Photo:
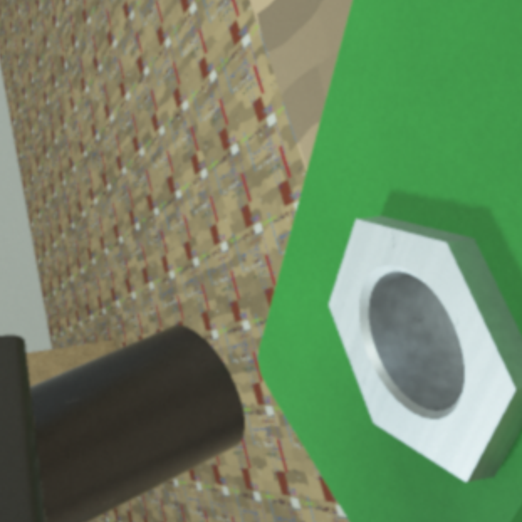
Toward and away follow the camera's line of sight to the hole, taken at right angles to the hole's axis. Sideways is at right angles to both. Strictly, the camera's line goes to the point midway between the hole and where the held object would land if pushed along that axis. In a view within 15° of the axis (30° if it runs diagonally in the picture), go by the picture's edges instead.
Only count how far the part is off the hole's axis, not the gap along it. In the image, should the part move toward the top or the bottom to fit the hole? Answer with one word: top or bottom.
top

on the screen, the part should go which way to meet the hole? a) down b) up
b

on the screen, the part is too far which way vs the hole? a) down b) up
a

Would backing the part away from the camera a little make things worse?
No

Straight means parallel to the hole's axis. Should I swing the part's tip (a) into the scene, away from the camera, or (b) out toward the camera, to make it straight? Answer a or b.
b

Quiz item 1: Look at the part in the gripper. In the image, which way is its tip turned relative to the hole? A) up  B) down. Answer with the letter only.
A
